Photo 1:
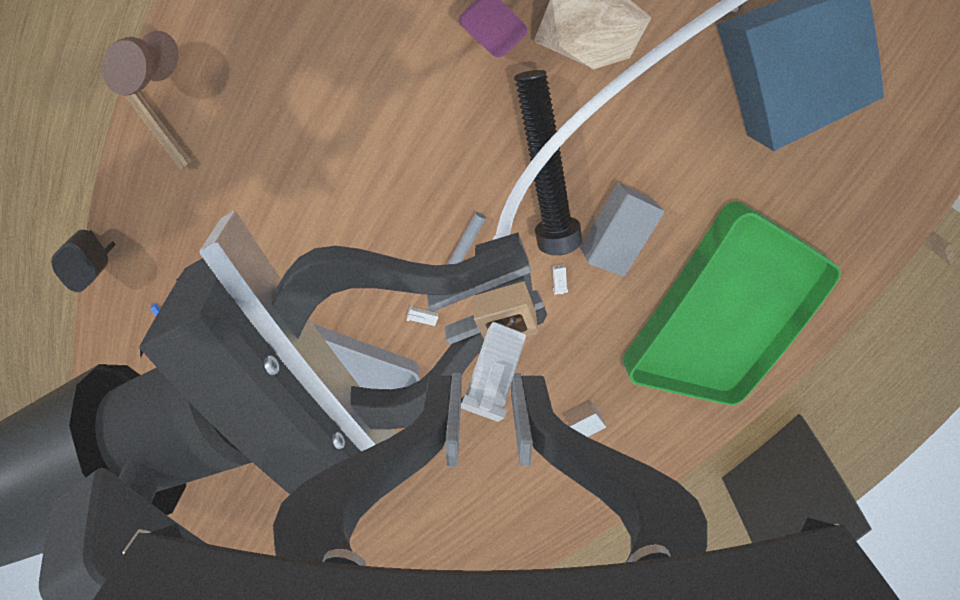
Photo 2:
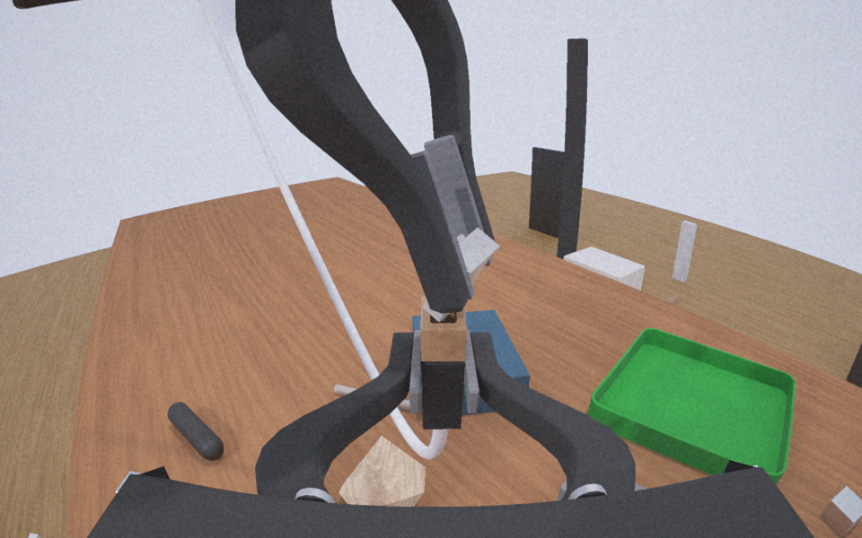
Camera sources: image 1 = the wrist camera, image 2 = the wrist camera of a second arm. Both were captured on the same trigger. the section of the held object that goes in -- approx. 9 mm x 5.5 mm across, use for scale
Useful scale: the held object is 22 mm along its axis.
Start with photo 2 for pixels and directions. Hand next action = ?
Tilt the held object's rear end 16° left and 25° away from the camera, pivoting on its tip. Roll it 37° counterclockwise, as seen from its rear end. Then slide it straight in.
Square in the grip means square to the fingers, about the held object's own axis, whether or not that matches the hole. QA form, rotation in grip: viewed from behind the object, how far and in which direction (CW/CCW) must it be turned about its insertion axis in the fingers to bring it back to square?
13° CCW
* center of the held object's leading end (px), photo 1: (507, 331)
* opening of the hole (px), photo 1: (506, 326)
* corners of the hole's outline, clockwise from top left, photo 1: (484, 323), (521, 313), (528, 330), (492, 340)
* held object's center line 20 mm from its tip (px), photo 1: (483, 404)
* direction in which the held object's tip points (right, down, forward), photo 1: [0.30, -0.84, 0.44]
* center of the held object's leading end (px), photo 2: (442, 304)
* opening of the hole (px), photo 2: (443, 311)
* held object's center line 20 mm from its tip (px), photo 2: (470, 255)
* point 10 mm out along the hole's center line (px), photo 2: (443, 274)
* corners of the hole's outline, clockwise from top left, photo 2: (430, 299), (455, 299), (457, 323), (429, 323)
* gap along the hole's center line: 1.9 mm
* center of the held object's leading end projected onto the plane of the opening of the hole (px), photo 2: (442, 310)
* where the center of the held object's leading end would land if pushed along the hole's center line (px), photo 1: (506, 326)
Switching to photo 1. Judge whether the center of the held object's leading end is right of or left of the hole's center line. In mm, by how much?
right, 0.1 mm
